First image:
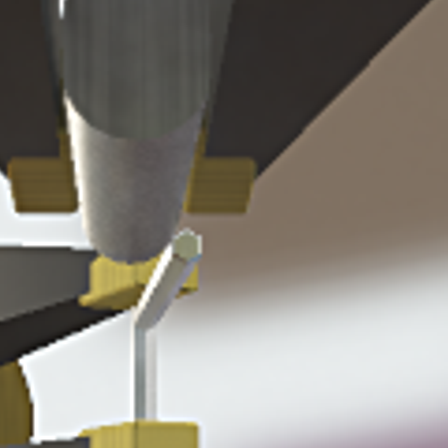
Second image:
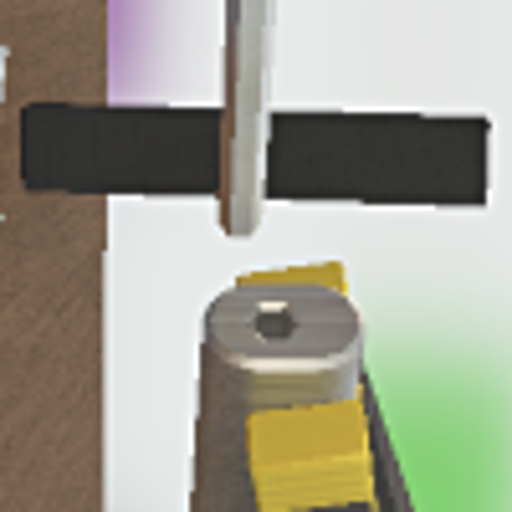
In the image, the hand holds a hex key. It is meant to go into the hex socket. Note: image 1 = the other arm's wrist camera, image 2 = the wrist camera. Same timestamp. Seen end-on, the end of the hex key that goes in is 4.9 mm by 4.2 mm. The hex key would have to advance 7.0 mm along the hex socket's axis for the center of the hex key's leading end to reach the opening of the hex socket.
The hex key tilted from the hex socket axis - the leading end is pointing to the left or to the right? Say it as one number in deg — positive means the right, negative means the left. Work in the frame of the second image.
1.0

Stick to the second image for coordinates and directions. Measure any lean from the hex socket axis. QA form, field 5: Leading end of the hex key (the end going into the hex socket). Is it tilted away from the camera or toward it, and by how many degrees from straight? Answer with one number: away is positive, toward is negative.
4.8°

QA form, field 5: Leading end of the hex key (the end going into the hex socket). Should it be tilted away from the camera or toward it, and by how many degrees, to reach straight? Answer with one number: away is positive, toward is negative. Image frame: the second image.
-4.8°

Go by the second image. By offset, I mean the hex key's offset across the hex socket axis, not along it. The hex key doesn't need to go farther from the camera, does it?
No, it doesn't.

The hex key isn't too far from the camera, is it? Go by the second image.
Yes, it is.

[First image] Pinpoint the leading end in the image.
(187, 246)

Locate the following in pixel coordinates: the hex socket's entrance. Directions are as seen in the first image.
(130, 206)

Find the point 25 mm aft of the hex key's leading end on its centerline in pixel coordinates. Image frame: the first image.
(165, 283)

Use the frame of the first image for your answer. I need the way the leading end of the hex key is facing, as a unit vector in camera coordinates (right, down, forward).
[0.08, -0.14, -0.99]

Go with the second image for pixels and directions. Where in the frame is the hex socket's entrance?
(274, 320)

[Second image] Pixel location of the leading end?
(239, 224)

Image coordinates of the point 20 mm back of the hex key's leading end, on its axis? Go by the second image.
(246, 97)

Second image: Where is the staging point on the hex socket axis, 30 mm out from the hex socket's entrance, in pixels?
(297, 116)

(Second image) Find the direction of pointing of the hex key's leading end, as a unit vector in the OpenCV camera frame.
[0.01, 0.65, 0.76]

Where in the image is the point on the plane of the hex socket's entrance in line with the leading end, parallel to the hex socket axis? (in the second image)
(235, 268)

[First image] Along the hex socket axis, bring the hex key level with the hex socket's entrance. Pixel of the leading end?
(190, 235)

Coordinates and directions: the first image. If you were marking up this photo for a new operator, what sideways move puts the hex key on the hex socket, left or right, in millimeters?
Left, 7.8 mm

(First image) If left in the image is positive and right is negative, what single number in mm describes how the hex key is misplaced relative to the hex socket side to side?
-7.8 mm

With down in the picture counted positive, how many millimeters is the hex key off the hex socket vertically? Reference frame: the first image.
3.8 mm

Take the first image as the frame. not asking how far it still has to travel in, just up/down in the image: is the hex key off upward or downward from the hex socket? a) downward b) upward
a
